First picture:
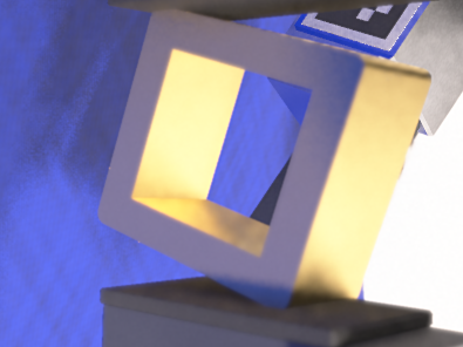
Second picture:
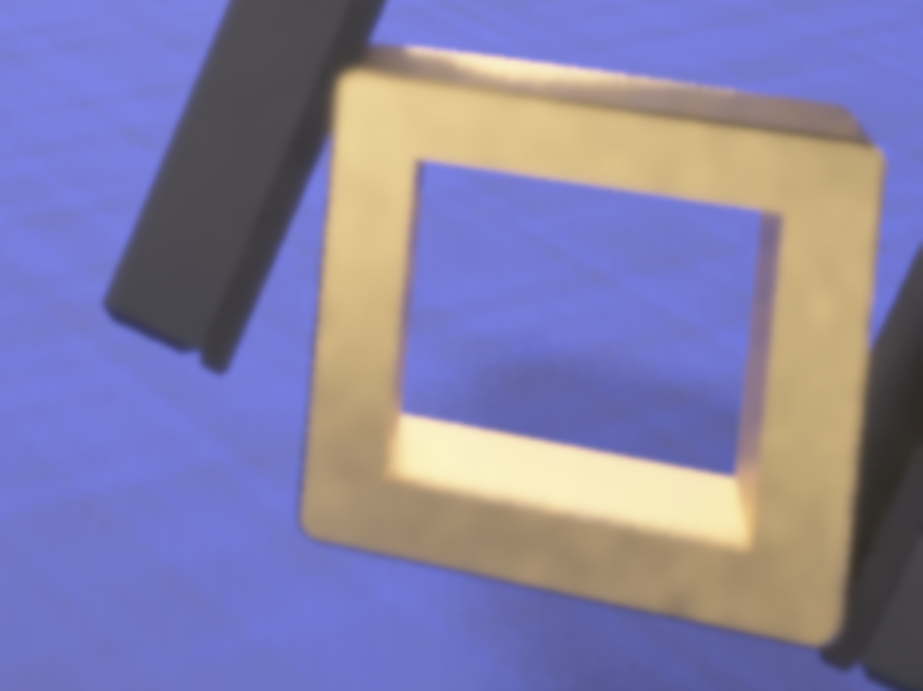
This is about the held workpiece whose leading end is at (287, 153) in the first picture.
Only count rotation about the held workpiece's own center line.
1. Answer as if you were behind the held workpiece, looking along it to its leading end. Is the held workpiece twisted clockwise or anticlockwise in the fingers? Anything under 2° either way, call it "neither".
Clockwise
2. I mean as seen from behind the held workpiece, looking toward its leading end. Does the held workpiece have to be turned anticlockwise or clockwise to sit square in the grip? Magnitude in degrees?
Anticlockwise, 16°
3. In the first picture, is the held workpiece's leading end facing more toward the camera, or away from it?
Away
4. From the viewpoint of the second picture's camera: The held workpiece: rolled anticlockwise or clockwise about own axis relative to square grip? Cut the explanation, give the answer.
Anticlockwise
